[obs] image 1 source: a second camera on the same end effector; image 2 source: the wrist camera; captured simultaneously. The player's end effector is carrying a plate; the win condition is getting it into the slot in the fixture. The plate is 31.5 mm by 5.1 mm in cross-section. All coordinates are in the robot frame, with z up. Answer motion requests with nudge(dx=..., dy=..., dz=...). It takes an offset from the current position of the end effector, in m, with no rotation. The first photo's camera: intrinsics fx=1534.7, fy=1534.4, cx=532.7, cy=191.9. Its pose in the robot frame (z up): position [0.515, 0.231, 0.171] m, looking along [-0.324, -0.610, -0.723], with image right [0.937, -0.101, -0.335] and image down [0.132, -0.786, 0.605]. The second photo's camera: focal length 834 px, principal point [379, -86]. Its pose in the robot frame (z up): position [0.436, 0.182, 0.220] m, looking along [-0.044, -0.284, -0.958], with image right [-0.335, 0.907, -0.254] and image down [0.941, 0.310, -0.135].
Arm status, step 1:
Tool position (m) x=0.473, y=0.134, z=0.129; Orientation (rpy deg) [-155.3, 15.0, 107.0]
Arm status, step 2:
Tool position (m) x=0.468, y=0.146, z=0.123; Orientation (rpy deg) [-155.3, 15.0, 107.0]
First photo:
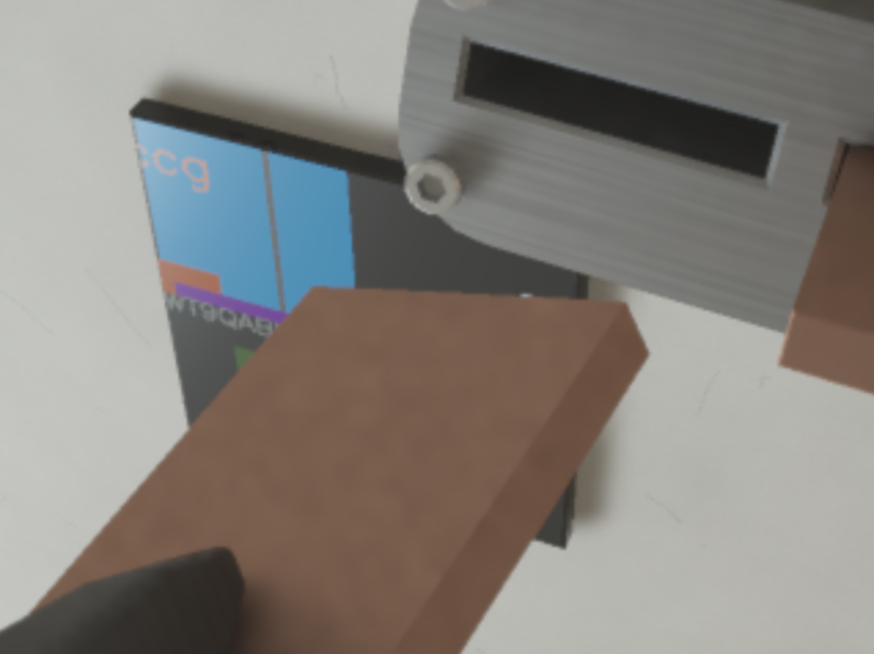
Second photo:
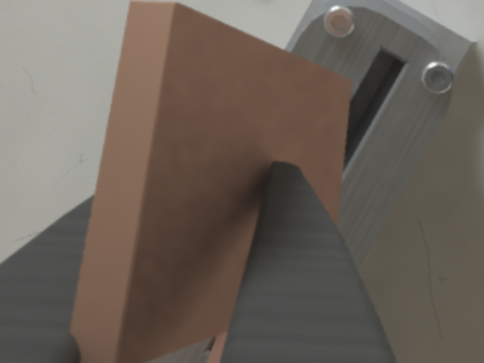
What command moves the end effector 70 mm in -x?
nudge(dx=-0.070, dy=0.000, dz=0.000)
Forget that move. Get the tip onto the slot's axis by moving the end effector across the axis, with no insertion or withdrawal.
nudge(dx=0.001, dy=0.003, dz=-0.001)
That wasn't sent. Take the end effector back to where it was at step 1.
nudge(dx=0.005, dy=-0.012, dz=0.006)
